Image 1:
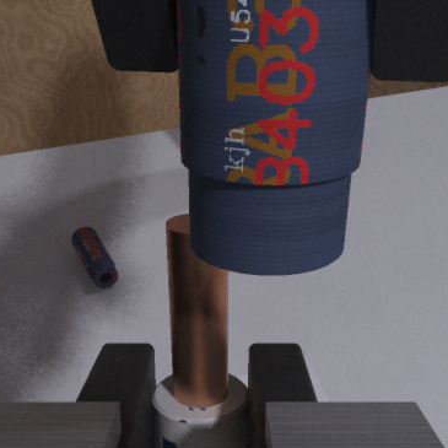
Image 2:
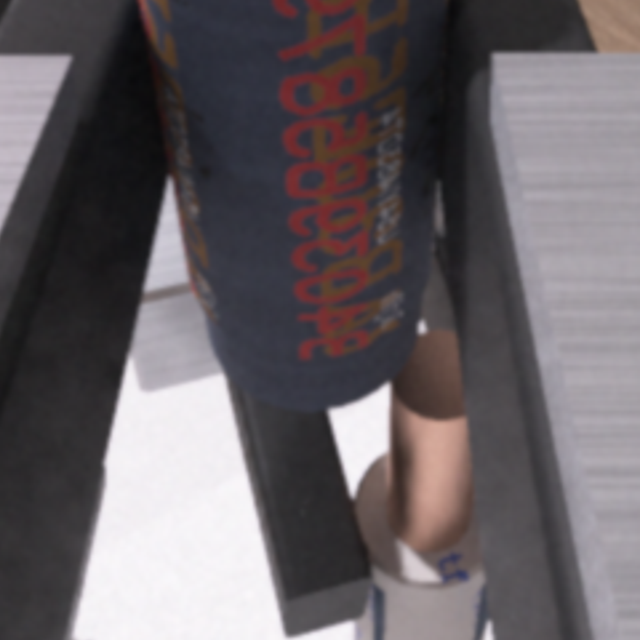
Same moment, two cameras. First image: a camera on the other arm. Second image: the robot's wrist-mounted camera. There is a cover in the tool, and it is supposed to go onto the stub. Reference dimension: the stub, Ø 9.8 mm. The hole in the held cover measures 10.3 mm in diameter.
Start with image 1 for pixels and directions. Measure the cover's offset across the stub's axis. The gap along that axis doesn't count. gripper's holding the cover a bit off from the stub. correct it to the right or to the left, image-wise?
to the left
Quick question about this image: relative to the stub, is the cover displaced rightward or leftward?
It's displaced rightward.
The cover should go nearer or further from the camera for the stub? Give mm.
Further, 10 mm.
